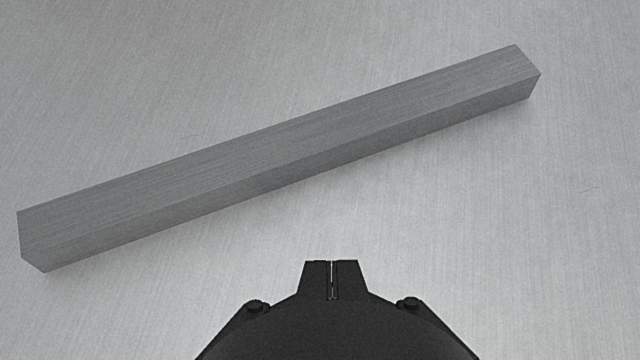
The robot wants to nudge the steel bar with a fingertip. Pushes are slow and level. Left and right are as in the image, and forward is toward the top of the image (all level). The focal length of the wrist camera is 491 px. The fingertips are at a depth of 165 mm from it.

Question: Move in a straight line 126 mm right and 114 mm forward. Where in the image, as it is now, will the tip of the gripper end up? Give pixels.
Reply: (608, 28)

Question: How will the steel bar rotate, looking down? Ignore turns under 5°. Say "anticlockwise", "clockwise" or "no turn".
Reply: no turn
